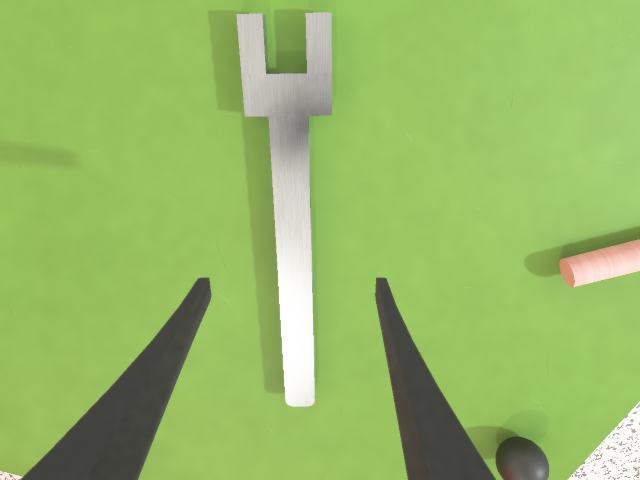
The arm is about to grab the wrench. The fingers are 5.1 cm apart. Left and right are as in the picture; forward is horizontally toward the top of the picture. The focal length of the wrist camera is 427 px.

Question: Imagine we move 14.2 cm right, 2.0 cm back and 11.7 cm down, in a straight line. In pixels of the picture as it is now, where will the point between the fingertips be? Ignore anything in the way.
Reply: (554, 215)

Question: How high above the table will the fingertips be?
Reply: -1.6 cm

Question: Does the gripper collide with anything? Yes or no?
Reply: Yes
